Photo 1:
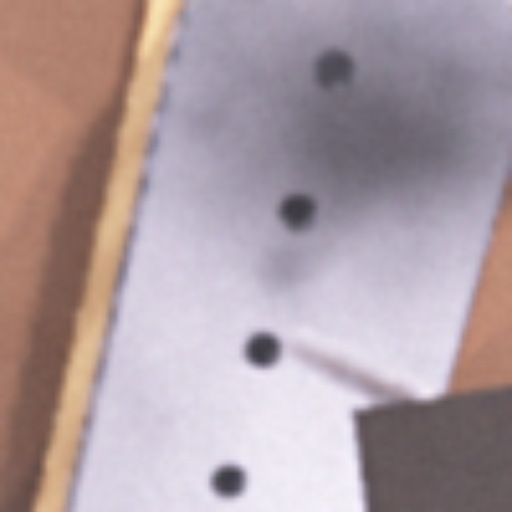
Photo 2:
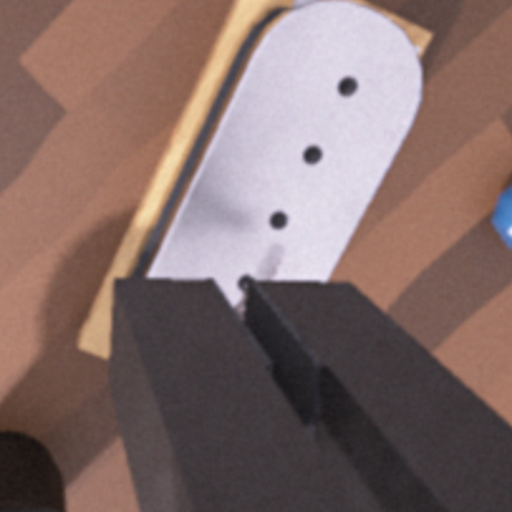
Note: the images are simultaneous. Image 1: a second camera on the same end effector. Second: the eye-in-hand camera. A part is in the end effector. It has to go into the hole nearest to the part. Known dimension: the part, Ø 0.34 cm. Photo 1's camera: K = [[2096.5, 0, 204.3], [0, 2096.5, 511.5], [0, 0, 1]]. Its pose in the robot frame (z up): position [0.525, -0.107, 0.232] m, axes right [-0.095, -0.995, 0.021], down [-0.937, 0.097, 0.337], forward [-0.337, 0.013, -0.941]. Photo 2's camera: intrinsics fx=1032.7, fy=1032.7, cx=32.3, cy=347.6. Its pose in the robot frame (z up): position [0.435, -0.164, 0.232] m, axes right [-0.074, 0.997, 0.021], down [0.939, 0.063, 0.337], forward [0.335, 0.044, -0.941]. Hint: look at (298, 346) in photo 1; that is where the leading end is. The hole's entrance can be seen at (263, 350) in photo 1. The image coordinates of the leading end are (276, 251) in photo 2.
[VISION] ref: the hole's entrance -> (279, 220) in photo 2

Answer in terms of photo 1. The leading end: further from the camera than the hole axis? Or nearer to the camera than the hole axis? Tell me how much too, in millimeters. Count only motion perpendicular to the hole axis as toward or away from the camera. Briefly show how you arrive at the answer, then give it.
Photo 1: leading end at (298, 346), hole at (263, 350)
Photo 2: leading end at (276, 251), hole at (279, 220)
Let g be the gap along the axis, d the offset away from photo 1's camera, and s the offset to the right in photo 1
s ≈ 3.1 mm
In photo 1 it looks 0.2 mm out along the axis: 0.27 g + 0.96 d - 0.03 s = 0.2
In photo 2 it looks 3.4 mm out along the axis: 0.33 g - 0.64 d - 0.69 s = 3.4
Solving: g = 11.2 mm, d = -2.9 mm
Answer: nearer, 2.9 mm
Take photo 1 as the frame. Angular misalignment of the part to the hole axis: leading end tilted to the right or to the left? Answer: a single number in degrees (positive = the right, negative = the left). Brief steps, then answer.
Leading end at (298, 346)
20 mm back along its center line: (402, 396)
If it were straight, that would be at (314, 414)
The difference has a component of 89.7 px to the right
At about 12.94 px/mm, that's 89.7 / 12.94 = 6.9 mm
Its back end leans asin(6.9 / 20) = 20° that way, so its leading end points to the left
Answer: -20
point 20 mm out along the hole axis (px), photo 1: (274, 414)
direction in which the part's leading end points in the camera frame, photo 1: [-0.36, -0.27, 0.89]
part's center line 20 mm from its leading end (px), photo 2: (261, 280)
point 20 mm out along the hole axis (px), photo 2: (308, 247)
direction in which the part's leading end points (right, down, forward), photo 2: [0.33, -0.31, 0.89]
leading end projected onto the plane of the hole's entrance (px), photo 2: (261, 236)
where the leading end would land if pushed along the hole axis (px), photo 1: (290, 314)
